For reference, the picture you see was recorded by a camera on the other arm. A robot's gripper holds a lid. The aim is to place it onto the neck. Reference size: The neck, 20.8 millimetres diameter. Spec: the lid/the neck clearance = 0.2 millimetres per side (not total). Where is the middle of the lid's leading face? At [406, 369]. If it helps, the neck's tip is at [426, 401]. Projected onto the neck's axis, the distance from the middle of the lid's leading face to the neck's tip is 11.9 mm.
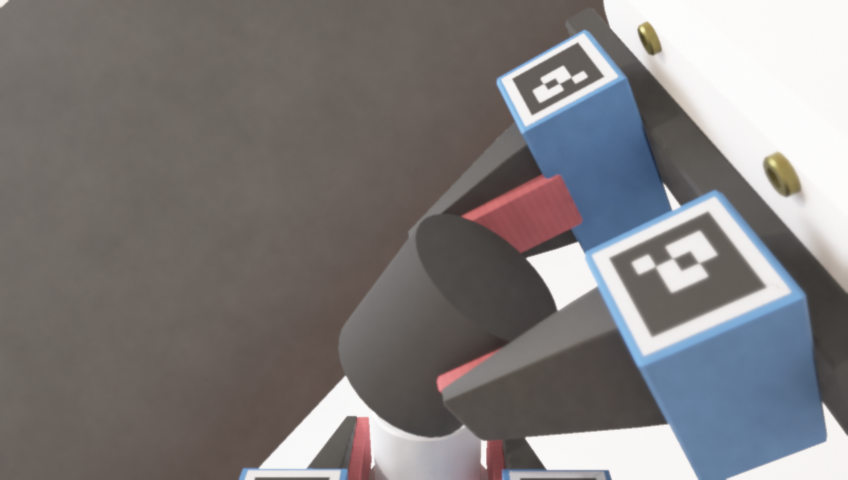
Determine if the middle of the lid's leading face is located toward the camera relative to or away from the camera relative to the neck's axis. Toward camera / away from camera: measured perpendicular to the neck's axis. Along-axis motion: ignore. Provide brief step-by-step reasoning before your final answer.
Leading end at [406, 369], neck at [426, 401]
Gap along the axis ≈ 11.9 mm
Pushed straight on, it lands at [408, 425]
Its miss has a component of 24.1 px toward the camera
Scale that way ≈ 3.58 px/mm
Offset = 24.1 / 3.58 = 6.7 mm
So: toward
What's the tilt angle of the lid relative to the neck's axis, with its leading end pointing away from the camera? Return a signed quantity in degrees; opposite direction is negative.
13
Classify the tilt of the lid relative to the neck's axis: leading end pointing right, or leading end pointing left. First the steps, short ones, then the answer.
Leading end at [406, 369]
20 mm back along its center line: [473, 293]
If it were straight, that would be at [403, 262]
The difference has a component of 69.0 px right
At about 6.45 px/mm, that's 69.0 / 6.45 = 10.7 mm
Its back end leans asin(10.7 / 20) = 32° that way, so its leading end points left
So: left
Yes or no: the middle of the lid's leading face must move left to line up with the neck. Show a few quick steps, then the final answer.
Leading end at [406, 369], neck at [426, 401]
Gap along the axis ≈ 11.9 mm
Pushed straight on, it lands at [408, 425]
Its miss has a component of 18.4 px left
Scale that way ≈ 5.52 px/mm
Offset = 18.4 / 5.52 = 3.3 mm
So: no
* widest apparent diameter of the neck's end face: 107 px
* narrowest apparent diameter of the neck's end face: 68 px
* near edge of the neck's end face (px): [428, 437]
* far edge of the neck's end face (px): [425, 369]
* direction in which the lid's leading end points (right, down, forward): [-0.53, 0.69, 0.50]
